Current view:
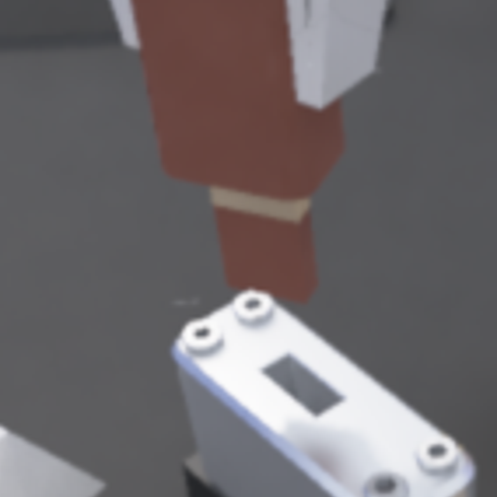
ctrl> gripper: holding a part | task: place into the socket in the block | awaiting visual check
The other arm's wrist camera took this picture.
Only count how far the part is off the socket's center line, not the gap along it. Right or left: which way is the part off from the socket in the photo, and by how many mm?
Left, 1.8 mm
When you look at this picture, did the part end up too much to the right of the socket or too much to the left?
left
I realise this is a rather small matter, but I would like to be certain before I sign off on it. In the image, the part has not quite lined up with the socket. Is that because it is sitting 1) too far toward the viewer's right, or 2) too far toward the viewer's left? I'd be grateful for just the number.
2
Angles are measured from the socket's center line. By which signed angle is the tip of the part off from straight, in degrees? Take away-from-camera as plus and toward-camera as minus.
-2°
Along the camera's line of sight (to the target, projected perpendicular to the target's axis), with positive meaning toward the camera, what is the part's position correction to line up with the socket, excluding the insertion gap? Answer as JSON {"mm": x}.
{"mm": 2.9}
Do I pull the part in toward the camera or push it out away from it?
Pull it in toward the camera, 2.9 mm.
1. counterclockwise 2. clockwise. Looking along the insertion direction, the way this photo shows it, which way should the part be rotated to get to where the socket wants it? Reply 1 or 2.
2
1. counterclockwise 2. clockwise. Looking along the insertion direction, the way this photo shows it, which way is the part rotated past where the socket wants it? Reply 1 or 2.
1
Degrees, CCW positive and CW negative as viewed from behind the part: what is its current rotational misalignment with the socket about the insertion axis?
29°
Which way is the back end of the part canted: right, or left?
It's canted right.
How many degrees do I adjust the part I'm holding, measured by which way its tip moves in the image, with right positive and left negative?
2°
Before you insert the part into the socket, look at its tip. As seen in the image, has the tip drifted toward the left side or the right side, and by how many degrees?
The left side, 2 degrees
